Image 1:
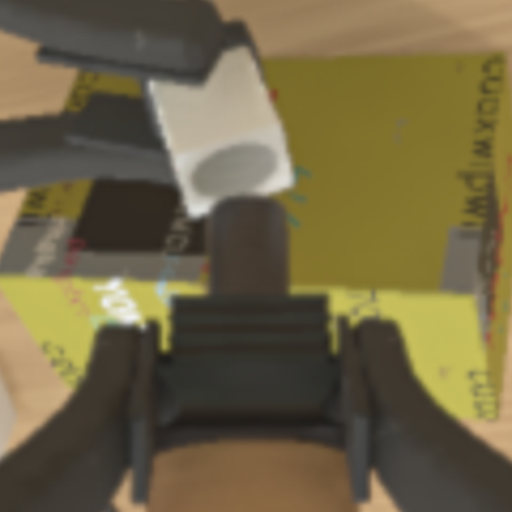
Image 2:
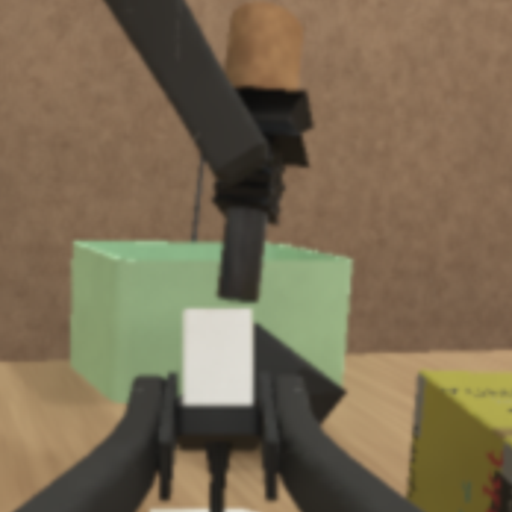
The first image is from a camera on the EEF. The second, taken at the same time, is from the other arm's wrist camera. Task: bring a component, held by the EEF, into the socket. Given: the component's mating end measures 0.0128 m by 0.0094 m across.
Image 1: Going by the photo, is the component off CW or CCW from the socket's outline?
It's off 8° CW.

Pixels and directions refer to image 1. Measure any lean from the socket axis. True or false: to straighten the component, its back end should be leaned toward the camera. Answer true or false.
true

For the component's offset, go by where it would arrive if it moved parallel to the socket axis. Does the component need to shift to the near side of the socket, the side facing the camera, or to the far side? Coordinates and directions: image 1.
near

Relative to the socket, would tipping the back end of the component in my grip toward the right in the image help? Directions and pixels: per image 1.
Yes
